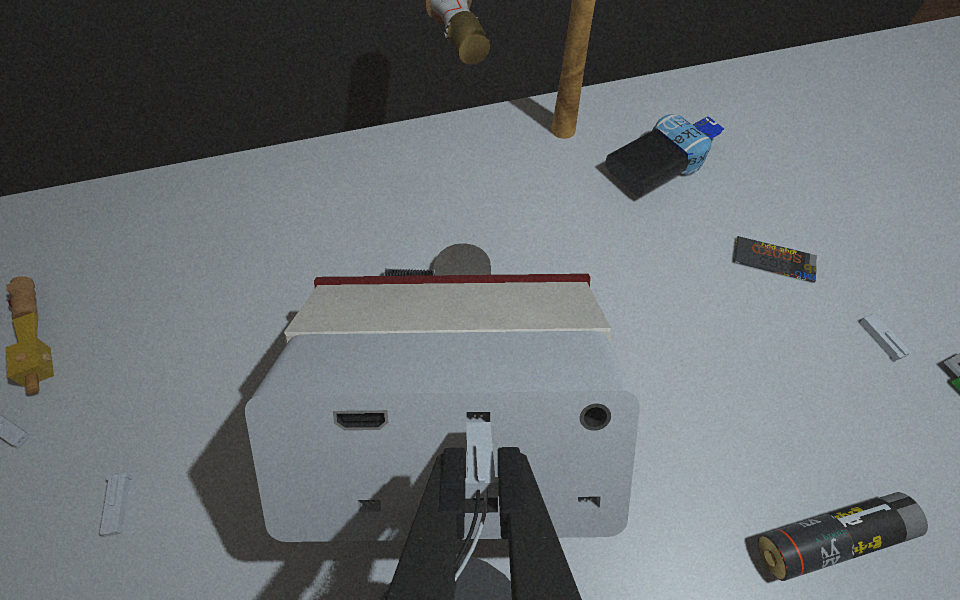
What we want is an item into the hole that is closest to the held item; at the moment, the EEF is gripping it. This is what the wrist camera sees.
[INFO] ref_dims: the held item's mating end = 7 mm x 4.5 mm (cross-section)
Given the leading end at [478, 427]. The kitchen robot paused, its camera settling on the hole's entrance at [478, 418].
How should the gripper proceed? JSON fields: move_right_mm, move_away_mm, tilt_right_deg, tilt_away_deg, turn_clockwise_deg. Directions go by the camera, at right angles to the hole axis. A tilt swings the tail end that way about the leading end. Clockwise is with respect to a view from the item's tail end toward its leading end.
{"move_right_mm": 0.1, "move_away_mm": 1.4, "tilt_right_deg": -2, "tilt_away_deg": -4, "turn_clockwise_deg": 0}
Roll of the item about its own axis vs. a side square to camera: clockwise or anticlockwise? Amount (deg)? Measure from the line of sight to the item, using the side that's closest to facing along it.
2° clockwise
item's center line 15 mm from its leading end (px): [480, 462]
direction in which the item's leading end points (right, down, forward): [-0.04, -0.44, 0.90]
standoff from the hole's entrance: 0.0070 m
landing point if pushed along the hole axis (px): [478, 414]
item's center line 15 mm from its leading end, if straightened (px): [478, 459]
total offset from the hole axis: 0.0014 m
